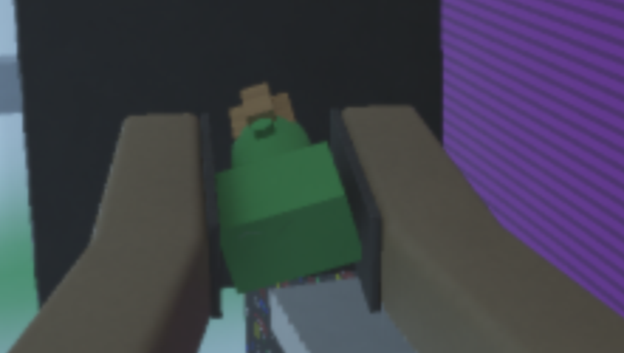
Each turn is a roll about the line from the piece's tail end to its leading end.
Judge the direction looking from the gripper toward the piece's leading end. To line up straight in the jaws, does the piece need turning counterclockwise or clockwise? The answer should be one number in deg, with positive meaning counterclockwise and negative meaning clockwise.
-15

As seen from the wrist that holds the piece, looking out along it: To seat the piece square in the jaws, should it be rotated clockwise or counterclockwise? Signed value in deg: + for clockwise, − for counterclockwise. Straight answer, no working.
15

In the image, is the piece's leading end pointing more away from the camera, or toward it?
Away
